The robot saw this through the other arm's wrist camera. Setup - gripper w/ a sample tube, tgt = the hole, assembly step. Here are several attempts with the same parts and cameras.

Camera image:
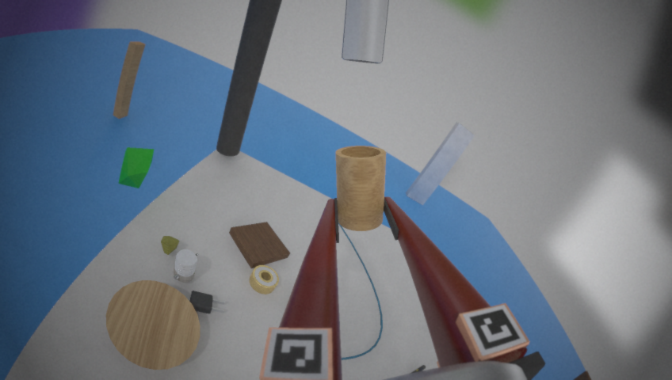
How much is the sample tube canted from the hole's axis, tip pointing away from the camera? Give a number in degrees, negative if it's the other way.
8
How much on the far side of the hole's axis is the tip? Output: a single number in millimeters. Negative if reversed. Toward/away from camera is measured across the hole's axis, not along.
-6.5
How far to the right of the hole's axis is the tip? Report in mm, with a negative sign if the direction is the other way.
1.0
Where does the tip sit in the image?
(361, 61)

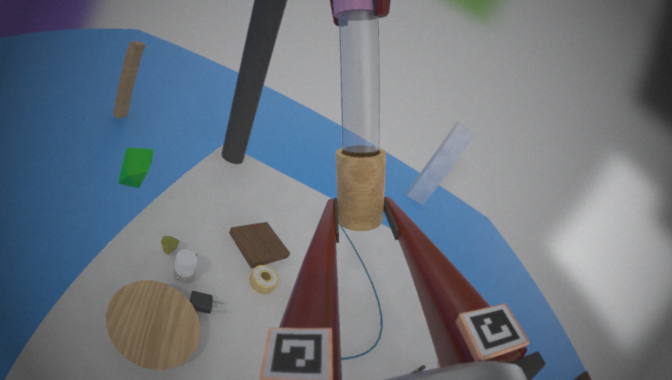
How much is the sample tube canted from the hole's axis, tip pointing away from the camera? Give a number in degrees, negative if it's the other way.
0
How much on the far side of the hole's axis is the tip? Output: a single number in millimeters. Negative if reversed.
0.0
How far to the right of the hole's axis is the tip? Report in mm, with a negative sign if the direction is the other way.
0.0
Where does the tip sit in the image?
(360, 149)

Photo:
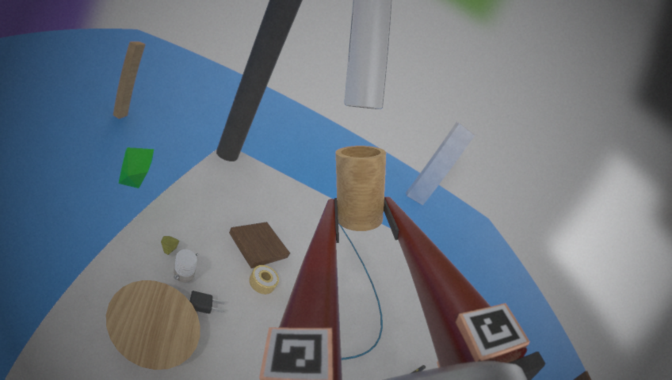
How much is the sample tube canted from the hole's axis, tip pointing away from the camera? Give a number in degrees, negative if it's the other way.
-4
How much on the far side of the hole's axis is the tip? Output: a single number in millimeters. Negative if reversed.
-1.6
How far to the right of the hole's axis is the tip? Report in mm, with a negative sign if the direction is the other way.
1.5
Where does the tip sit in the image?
(363, 107)

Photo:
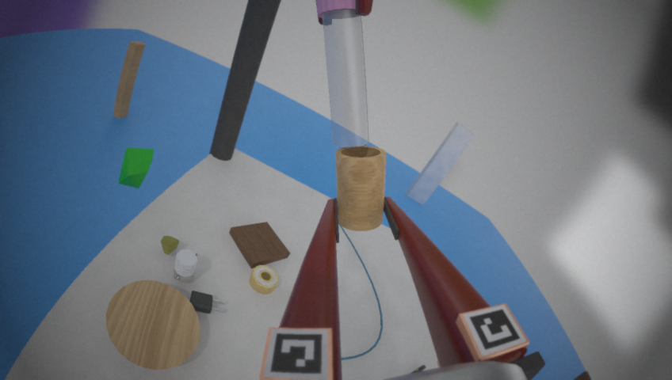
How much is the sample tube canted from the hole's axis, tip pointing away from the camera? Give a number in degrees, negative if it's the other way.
2
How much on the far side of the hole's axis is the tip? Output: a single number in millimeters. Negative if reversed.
5.5
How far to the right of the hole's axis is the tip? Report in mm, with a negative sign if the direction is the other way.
-5.5
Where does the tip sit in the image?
(351, 144)

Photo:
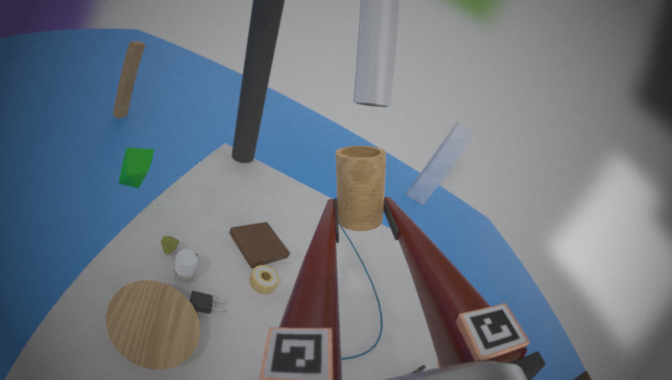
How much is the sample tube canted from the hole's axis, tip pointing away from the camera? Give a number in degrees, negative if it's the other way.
1
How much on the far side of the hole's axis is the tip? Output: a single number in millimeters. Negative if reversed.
5.3
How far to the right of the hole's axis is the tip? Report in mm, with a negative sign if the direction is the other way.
6.2
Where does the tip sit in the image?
(371, 104)

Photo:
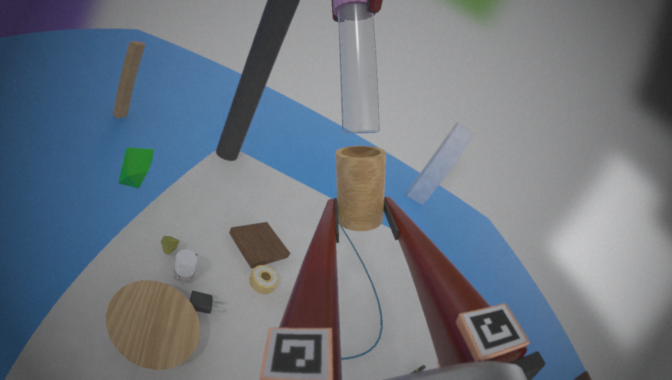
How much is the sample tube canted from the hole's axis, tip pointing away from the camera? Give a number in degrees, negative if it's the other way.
-14
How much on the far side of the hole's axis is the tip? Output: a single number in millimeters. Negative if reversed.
0.5
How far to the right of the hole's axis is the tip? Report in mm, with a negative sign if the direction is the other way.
0.2
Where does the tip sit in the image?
(361, 132)

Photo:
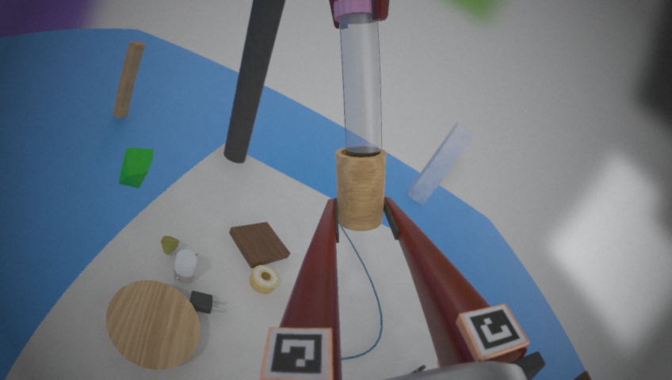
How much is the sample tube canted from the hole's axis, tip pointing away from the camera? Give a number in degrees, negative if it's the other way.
-1
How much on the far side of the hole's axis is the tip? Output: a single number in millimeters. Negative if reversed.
1.6
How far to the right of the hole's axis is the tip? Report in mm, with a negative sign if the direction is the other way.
1.8
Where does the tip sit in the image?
(363, 150)

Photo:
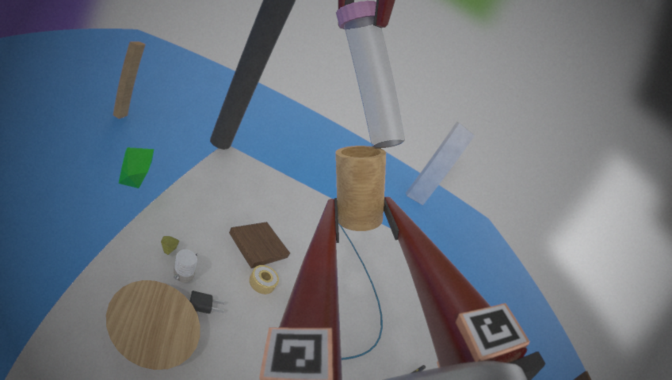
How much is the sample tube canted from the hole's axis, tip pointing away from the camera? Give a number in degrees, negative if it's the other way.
-1
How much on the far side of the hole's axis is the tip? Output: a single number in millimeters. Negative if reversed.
12.6
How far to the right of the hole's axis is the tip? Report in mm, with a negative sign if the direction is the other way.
16.2
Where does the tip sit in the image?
(388, 143)
